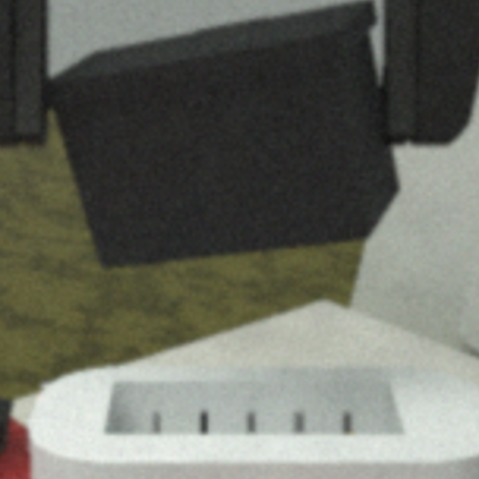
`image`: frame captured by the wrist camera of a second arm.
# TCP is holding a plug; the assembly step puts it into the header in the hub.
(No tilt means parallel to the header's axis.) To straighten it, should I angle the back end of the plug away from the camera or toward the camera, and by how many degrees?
Away from the camera, 3 degrees
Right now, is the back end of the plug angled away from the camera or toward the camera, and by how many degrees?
Toward the camera, 3 degrees
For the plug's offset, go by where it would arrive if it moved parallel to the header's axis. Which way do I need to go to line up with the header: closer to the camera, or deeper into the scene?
Closer to the camera.
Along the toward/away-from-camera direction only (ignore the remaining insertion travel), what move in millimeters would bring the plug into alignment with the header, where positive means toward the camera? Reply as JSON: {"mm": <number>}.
{"mm": 4.6}
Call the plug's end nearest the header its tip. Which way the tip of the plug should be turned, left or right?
It should be turned to the left.
